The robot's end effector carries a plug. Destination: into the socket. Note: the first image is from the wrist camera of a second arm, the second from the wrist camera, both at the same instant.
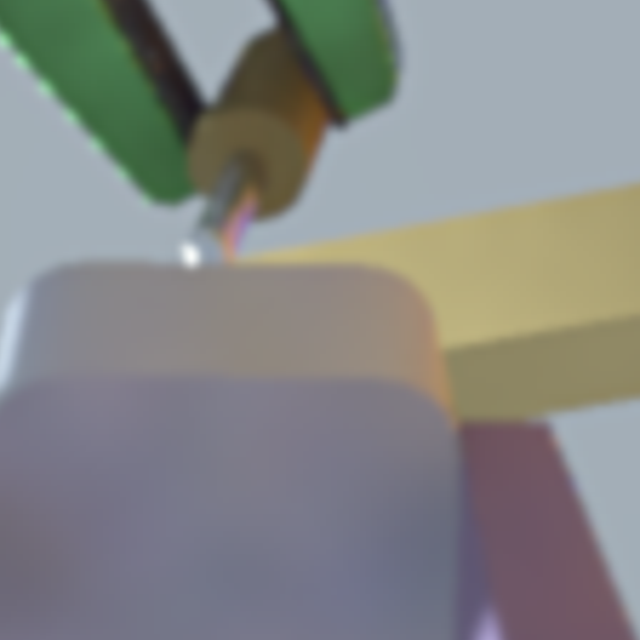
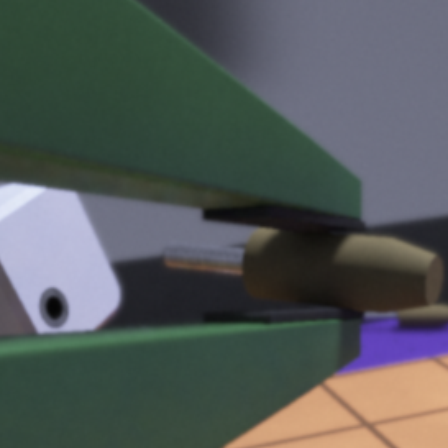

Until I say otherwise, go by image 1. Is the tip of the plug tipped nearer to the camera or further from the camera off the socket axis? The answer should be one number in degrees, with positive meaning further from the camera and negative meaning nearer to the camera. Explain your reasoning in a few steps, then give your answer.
Tip at (209, 253)
30 mm back along its center line: (271, 115)
If it were straight, that would be at (212, 143)
The difference has a component of 29.0 px nearer to the camera
At about 10.4 px/mm, that's 29.0 / 10.4 = 2.8 mm
Its back end leans asin(2.8 / 30) = 5° that way, so its tip points further from the camera
Answer: 5

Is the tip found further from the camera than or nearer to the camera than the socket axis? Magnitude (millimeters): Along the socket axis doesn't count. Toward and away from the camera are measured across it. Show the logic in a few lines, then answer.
Image 1: tip at (209, 253), socket at (291, 356)
Image 2: tip at (167, 253), socket at (54, 307)
Let g be the gap along the axis, d the offset away from image 1's camera, and s the offset to the right in image 1
s ≈ -6.1 mm
In image 1 it looks 8.7 mm out along the axis: 0.38 g - 0.93 d - 0.04 s = 8.7
In image 2 it looks 19.5 mm out along the axis: 0.71 g + 0.64 d + 0.28 s = 19.5
Solving: g = 27.8 mm, d = 2.3 mm
Answer: 2.3 mm further

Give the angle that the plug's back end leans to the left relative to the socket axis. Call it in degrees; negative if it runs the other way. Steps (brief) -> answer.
Tip at (209, 253)
30 mm back along its center line: (271, 115)
If it were straight, that would be at (212, 143)
The difference has a component of 60.1 px to the right
At about 10.88 px/mm, that's 60.1 / 10.88 = 5.5 mm
Its back end leans asin(5.5 / 30) = 11° that way, so its tip points to the left
Answer: -11

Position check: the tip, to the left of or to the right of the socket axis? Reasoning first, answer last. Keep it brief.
Tip at (209, 253), socket at (291, 356)
Gap along the axis ≈ 27.8 mm
Pushed straight in, it lands at (206, 385)
Its miss has a component of 85.5 px to the left
Scale that way ≈ 13.98 px/mm
Offset = 85.5 / 13.98 = 6.1 mm
Answer: left
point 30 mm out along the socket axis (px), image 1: (283, 218)
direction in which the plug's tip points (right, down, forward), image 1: [-0.20, 0.42, -0.89]
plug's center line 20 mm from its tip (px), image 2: (271, 264)
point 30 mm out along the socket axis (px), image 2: (184, 290)
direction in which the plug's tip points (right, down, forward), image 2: [-0.86, -0.16, 0.49]
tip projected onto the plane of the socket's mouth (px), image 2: (46, 273)
